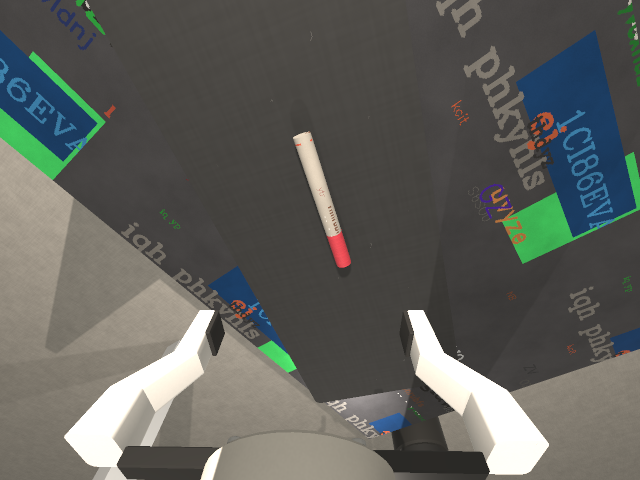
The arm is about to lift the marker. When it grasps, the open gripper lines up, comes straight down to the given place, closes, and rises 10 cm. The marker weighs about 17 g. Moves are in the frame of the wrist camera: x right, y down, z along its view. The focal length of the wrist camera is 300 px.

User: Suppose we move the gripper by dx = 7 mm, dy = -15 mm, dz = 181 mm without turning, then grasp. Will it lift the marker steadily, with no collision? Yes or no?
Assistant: Yes
